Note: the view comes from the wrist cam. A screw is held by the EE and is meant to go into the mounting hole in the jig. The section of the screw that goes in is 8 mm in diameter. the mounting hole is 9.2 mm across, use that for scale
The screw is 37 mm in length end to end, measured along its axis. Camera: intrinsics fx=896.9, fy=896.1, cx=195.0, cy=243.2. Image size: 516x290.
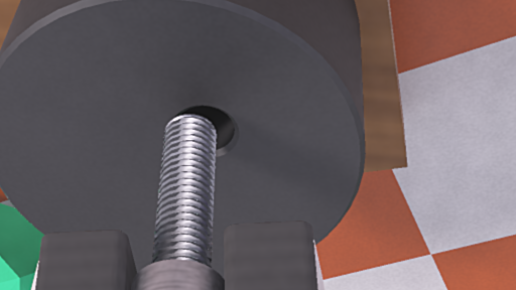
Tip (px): [190, 132]
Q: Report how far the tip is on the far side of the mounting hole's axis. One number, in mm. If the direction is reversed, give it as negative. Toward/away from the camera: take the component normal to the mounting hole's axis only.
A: -2.7
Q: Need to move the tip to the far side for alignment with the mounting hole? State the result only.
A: Yes
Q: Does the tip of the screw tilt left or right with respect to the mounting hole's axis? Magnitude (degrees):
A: 3 deg left
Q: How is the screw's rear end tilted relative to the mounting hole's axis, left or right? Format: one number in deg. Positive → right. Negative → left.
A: +3
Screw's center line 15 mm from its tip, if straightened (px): [179, 203]
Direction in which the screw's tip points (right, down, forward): [0.04, -0.75, 0.66]
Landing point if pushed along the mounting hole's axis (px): [192, 117]
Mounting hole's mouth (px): [204, 132]
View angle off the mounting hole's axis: 41 deg
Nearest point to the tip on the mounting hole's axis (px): [202, 147]
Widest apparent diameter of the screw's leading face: 51 px
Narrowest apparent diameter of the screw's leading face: 38 px
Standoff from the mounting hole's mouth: 3.7 mm
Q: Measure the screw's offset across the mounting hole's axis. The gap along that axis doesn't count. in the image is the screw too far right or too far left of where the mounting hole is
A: too far left
